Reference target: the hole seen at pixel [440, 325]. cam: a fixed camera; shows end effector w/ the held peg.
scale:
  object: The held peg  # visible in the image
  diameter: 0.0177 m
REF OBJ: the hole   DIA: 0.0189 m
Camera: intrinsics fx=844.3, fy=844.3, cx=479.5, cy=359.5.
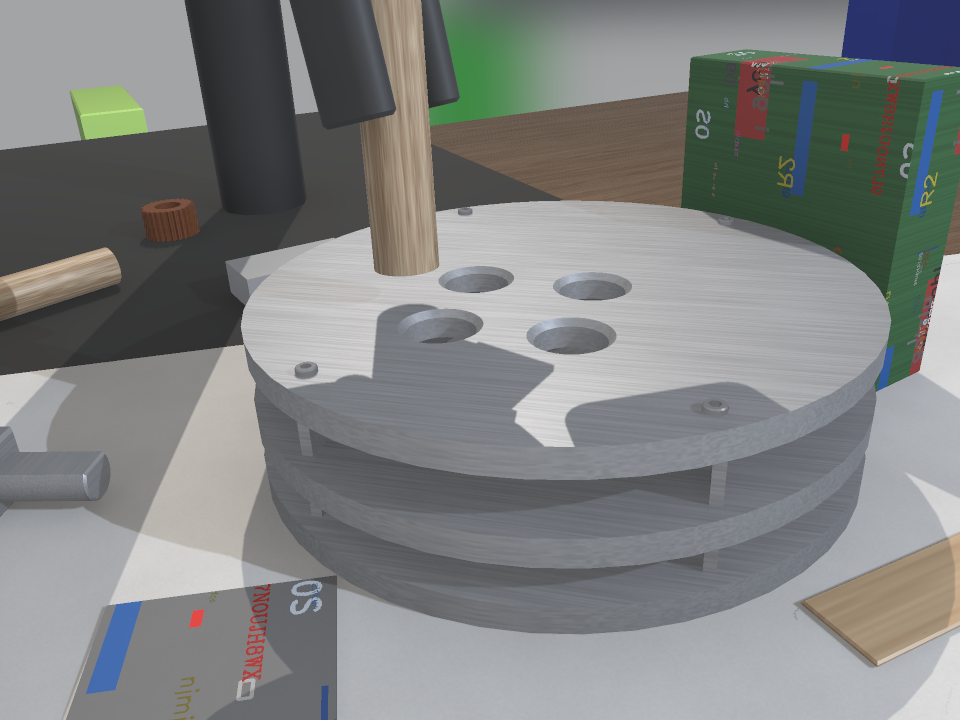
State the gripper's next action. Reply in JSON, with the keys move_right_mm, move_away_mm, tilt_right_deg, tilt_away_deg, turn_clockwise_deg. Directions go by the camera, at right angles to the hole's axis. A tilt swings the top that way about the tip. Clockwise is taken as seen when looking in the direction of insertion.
{"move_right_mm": 7.7, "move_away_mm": -15.9, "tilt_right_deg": 0, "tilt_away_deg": -3, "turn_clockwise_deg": 0}

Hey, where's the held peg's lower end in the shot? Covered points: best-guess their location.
(406, 266)

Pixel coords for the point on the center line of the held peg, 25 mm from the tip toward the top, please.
(399, 174)

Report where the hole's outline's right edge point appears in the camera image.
(476, 322)

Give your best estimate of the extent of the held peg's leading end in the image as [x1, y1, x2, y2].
[374, 257, 439, 276]

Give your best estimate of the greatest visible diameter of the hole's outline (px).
72

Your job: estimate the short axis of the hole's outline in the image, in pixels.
29

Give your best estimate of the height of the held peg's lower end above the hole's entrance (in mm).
11

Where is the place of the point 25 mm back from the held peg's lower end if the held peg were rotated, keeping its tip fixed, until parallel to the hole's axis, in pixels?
(399, 175)

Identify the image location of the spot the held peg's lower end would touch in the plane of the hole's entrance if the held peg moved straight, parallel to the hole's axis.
(410, 304)
